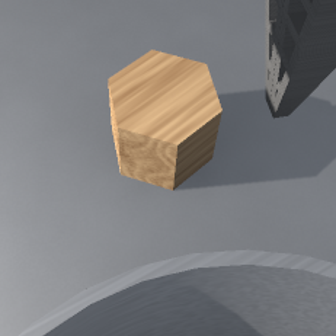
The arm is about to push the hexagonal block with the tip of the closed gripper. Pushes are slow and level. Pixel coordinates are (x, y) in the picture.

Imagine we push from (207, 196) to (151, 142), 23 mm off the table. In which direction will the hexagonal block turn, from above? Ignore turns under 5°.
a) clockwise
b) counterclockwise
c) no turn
a
